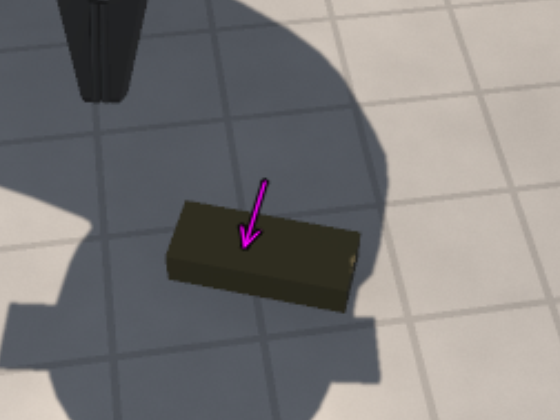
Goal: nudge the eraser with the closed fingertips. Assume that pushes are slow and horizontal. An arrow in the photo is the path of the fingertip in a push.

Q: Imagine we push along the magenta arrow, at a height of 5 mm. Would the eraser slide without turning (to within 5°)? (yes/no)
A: no
